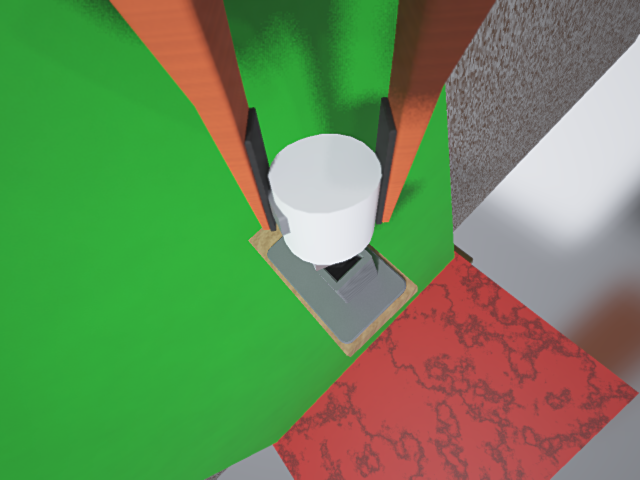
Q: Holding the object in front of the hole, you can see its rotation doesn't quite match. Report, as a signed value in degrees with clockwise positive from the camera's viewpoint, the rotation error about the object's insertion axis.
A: +15 degrees
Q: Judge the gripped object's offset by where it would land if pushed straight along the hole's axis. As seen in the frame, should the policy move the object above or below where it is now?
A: Above
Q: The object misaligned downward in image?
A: Yes
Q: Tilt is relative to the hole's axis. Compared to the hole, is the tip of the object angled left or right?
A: Left.
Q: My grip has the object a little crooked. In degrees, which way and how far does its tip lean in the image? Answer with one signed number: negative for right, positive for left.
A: 12°
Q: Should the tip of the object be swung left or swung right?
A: It should be swung right.
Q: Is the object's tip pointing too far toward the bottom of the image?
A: Yes
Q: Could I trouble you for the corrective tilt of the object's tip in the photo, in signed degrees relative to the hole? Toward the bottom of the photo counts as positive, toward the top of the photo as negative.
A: -10°
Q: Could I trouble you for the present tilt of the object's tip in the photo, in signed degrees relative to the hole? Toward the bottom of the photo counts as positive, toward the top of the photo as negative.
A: +10°
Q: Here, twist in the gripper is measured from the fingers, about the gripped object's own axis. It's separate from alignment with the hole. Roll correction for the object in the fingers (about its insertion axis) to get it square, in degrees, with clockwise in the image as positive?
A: 22°
